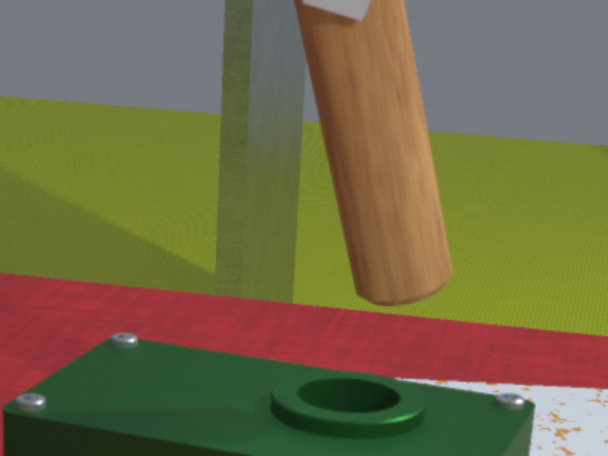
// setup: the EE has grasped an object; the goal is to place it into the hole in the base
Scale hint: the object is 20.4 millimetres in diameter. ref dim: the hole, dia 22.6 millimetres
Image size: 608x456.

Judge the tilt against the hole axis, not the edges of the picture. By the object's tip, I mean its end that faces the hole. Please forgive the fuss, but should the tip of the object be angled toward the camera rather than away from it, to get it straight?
Yes
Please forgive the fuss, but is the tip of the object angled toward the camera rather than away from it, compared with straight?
No
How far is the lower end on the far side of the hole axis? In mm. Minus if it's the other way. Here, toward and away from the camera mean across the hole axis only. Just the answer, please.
-4
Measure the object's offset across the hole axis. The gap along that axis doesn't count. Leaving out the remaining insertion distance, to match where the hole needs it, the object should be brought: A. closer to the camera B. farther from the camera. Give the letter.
B
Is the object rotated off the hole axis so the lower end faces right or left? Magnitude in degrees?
right, 15.0 deg
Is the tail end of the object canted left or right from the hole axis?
left
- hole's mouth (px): (348, 395)
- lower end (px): (405, 289)
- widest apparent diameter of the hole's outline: 103 px
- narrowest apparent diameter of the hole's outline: 34 px
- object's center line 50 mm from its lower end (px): (358, 51)
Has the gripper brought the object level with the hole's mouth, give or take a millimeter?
no
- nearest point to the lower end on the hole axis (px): (356, 281)
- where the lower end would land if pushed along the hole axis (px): (395, 404)
